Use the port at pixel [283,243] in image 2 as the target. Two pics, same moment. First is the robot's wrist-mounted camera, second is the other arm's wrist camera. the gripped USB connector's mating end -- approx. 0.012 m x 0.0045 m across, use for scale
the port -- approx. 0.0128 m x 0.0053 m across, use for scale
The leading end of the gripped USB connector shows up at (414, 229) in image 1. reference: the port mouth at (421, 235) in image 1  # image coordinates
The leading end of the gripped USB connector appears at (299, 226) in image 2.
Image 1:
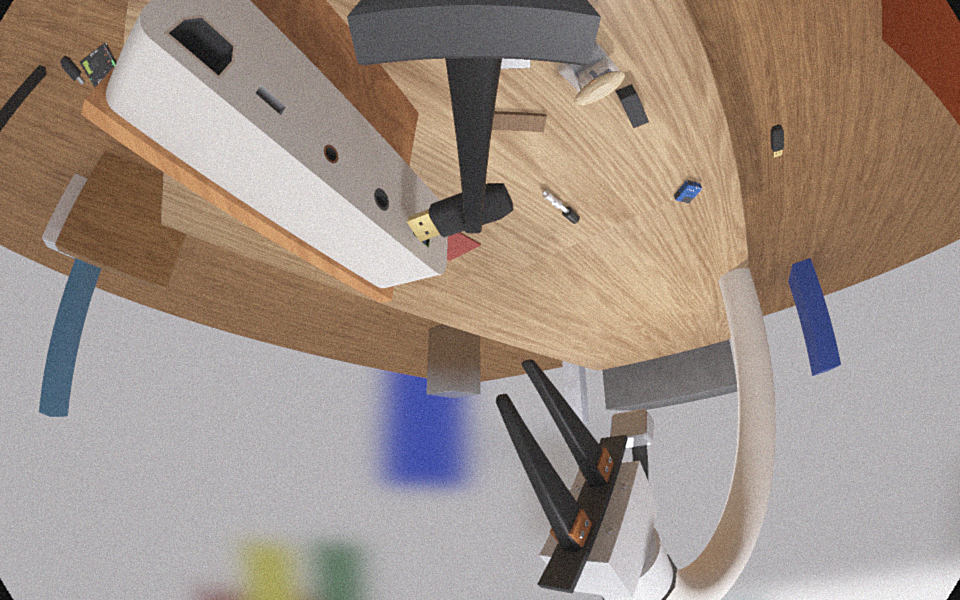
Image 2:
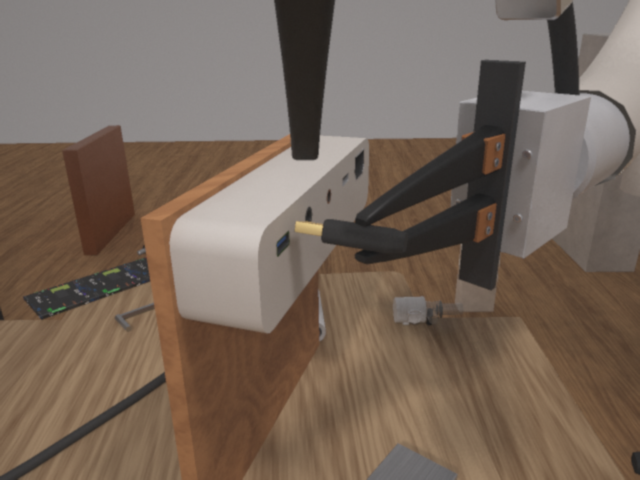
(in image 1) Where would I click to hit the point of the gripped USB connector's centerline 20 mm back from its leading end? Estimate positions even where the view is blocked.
(453, 215)
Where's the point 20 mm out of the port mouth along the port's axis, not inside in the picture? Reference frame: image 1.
(458, 224)
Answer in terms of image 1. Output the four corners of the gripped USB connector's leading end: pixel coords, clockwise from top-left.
(408, 216), (422, 236), (419, 242), (406, 221)
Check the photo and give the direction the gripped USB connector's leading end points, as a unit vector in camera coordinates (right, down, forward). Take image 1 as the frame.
[-0.91, 0.22, 0.36]
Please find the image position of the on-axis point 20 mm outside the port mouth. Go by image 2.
(329, 249)
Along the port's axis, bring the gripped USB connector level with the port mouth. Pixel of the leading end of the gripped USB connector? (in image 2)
(292, 225)
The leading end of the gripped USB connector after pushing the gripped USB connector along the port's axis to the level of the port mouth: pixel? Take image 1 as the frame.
(408, 231)
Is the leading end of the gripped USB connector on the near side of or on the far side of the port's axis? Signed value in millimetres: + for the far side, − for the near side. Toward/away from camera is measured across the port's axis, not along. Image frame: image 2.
8.2
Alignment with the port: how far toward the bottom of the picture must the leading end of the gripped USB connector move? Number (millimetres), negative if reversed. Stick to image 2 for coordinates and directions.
7.8
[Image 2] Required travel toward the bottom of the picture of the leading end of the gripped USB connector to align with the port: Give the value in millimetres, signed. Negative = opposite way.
7.8
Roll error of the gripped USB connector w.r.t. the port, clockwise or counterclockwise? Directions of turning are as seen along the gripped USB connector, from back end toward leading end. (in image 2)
clockwise
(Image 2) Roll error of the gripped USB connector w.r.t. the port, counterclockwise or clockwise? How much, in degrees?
20.5° clockwise
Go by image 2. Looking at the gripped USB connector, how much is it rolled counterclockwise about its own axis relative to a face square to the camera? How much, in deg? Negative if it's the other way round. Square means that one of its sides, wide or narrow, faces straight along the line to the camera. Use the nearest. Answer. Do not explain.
3.4
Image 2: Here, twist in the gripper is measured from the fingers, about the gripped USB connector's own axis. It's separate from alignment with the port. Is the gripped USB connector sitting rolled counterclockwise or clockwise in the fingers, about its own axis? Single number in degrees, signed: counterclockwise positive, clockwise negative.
-20.5
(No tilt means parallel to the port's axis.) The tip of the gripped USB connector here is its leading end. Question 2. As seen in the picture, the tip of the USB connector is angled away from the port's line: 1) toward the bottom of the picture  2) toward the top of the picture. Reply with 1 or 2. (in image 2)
2
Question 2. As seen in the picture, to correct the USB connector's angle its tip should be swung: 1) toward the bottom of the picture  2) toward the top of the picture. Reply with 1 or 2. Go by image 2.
1
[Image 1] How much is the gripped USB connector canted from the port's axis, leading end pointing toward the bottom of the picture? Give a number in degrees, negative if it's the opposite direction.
2.1
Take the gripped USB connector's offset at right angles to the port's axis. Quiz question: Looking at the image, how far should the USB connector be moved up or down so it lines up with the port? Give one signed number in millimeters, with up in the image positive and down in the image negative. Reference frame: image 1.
-3.9 mm
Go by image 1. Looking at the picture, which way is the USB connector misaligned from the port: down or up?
Up
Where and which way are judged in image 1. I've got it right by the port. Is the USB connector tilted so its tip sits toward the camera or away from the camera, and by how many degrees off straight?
Tip toward the camera, 1.5°
